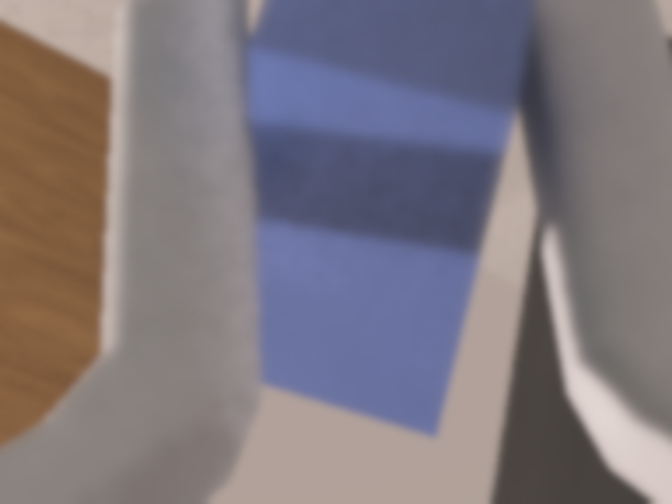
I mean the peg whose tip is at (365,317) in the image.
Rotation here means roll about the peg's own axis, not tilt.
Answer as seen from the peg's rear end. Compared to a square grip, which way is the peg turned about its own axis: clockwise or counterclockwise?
clockwise

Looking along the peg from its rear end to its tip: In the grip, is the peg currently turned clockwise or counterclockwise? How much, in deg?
clockwise, 18 degrees

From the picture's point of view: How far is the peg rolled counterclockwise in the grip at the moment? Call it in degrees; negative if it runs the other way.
-18

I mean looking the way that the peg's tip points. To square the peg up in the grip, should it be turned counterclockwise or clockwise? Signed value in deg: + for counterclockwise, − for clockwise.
18
